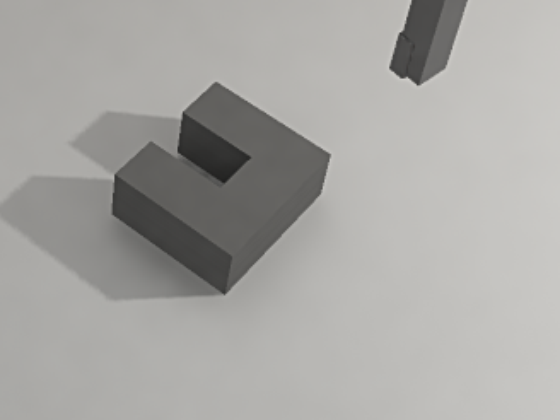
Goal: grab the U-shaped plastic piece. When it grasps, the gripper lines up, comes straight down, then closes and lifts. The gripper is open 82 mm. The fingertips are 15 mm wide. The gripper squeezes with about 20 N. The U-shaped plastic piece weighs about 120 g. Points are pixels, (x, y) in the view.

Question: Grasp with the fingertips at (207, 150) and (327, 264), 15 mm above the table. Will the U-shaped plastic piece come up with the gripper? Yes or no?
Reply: No
